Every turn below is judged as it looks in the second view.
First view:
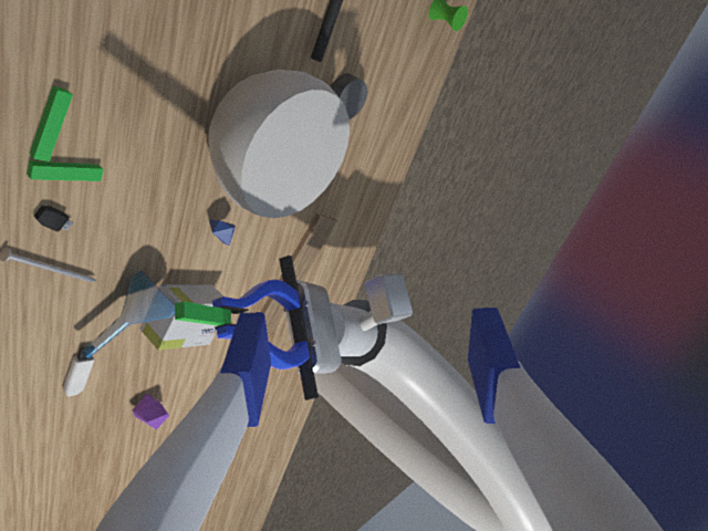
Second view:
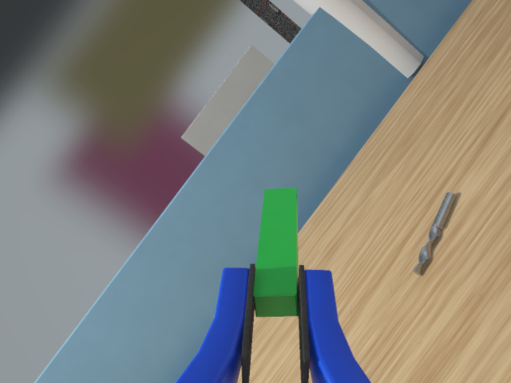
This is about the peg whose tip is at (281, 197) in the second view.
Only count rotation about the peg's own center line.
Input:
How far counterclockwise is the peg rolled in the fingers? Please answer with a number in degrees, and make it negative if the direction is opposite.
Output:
5.4
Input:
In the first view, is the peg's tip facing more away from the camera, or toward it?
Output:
Toward
